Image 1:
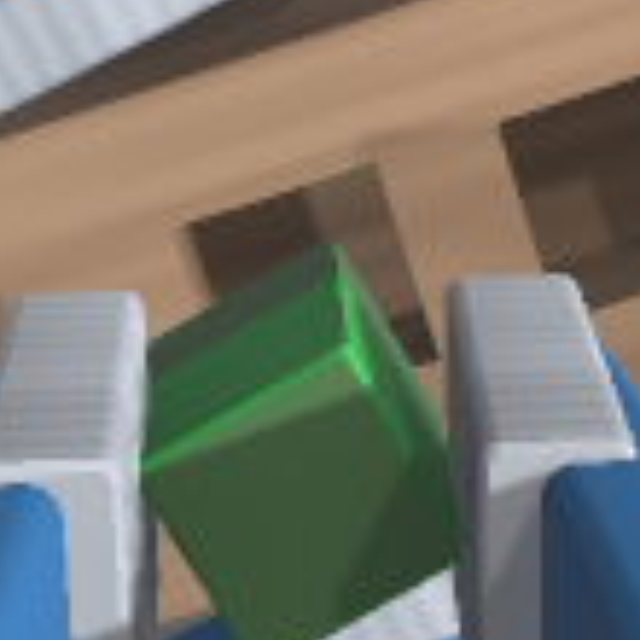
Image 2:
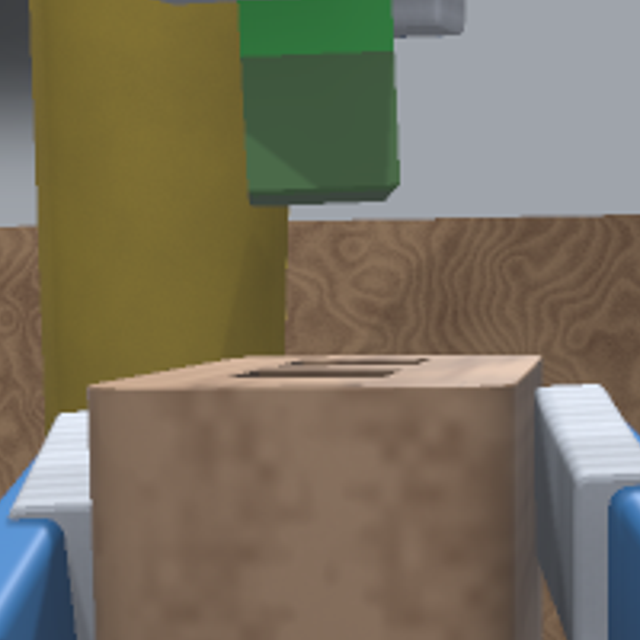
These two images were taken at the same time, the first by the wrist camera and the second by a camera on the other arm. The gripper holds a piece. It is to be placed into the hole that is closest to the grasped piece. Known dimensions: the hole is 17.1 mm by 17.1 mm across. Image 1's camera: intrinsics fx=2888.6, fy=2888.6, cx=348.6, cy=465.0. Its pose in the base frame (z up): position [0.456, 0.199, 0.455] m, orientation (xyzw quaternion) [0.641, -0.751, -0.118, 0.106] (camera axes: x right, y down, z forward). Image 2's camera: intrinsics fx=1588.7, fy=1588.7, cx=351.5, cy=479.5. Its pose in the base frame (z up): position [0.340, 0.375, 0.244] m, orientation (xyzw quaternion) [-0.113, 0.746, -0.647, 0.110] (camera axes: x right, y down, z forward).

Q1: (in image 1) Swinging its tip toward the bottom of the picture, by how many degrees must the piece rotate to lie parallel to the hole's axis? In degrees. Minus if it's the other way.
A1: -2
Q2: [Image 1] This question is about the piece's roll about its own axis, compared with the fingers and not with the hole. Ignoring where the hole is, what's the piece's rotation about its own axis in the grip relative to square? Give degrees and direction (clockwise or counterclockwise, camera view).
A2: 29° counterclockwise
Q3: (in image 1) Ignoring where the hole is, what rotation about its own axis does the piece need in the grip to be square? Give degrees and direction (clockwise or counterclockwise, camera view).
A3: 29° clockwise
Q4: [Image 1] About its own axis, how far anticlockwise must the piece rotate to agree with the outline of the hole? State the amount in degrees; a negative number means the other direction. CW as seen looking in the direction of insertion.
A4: -12
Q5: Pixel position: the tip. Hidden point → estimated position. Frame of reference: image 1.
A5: (295, 376)
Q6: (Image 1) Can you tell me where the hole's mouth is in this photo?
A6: (306, 295)
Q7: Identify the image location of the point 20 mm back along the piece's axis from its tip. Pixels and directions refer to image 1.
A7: (299, 447)
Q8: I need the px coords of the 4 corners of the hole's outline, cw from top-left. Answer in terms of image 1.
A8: (170, 228), (375, 161), (441, 360), (239, 425)
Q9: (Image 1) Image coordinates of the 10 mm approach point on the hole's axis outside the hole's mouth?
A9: (308, 327)
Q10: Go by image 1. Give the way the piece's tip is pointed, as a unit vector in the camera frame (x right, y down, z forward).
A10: [-0.03, -0.27, 0.96]
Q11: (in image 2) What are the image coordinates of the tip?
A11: (321, 198)
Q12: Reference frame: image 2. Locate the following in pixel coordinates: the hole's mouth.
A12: (318, 373)
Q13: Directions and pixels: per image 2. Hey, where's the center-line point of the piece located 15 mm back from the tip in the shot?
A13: (314, 57)
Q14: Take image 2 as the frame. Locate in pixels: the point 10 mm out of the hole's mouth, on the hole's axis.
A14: (317, 281)
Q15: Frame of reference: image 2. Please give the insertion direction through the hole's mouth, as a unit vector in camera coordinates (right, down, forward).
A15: [0.01, 0.99, 0.12]
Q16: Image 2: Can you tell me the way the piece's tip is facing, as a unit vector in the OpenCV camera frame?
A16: [0.05, 0.99, 0.10]
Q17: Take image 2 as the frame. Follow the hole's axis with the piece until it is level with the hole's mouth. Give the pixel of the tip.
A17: (324, 373)
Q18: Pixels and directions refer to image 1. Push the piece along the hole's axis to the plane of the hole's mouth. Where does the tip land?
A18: (292, 311)
